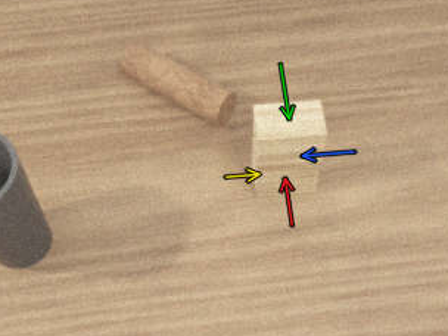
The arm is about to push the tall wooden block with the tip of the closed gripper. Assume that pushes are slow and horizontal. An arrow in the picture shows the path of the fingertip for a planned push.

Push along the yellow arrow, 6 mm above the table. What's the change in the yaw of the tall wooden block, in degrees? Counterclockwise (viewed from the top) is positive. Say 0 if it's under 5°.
0
